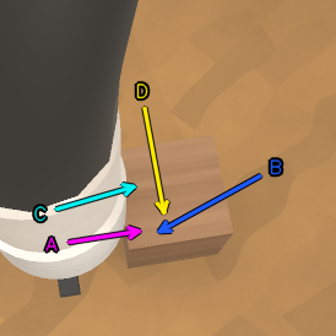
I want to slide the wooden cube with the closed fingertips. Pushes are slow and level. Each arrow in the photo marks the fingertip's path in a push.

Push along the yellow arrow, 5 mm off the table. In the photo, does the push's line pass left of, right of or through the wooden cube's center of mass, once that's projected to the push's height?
Through it

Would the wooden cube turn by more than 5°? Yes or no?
No
